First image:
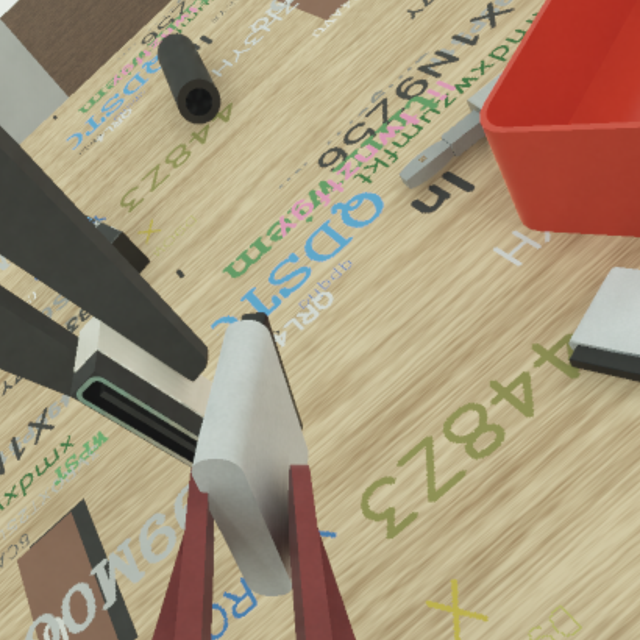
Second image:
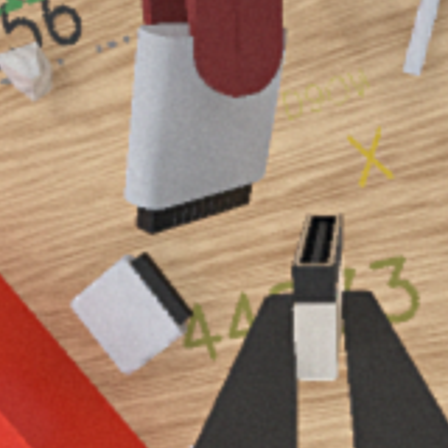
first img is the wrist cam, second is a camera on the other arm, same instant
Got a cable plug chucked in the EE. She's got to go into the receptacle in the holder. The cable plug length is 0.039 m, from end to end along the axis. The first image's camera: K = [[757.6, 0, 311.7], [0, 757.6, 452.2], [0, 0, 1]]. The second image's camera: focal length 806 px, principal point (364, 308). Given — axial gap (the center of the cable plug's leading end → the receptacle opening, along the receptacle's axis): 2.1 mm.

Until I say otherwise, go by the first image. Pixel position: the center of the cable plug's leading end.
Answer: (274, 374)
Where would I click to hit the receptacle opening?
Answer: (152, 426)
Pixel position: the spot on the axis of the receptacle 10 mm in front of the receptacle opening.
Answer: (151, 459)
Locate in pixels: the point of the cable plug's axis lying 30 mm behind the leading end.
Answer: (253, 493)
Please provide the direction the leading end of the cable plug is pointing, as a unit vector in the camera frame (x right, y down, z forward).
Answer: [0.08, -0.74, 0.67]
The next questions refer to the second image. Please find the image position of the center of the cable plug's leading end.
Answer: (196, 214)
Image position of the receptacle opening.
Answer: (319, 237)
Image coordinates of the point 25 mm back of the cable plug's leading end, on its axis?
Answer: (210, 99)
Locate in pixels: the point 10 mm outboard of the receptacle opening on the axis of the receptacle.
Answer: (317, 189)
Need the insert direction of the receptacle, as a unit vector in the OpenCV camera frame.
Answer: [0.01, 0.92, 0.40]
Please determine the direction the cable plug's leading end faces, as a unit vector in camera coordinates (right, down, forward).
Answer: [-0.21, 0.85, 0.47]
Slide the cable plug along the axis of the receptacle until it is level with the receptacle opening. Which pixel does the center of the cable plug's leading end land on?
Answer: (197, 224)
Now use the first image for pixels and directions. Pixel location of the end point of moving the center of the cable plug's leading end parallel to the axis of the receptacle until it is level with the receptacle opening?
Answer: (273, 368)
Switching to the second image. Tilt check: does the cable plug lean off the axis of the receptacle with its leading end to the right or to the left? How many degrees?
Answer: Left, 11.8°
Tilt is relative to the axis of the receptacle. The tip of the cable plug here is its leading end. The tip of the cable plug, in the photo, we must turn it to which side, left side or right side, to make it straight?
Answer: right
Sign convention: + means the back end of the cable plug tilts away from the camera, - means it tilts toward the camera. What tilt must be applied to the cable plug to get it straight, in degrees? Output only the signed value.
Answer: +7.2
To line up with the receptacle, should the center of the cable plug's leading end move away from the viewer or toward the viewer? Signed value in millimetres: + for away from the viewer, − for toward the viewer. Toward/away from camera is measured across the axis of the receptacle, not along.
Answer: -13
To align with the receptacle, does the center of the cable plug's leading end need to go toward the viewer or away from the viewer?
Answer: Toward
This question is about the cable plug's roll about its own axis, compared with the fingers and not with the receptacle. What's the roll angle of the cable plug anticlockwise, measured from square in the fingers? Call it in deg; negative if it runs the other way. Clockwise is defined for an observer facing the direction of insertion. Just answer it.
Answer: 15.2
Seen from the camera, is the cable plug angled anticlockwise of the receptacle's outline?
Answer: No
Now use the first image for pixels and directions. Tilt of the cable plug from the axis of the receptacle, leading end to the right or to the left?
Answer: Right
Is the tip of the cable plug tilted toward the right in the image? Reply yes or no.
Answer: yes
